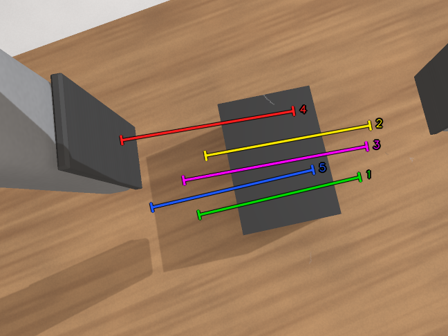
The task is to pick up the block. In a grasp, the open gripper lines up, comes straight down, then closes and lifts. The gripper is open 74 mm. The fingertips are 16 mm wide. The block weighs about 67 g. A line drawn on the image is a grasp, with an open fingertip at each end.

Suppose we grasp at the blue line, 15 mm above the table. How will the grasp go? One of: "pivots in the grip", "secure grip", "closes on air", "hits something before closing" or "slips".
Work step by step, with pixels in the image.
Open fingertips: (151, 207) and (313, 169)
Way in: a finger hits the block at (315, 144).
Answer: hits something before closing
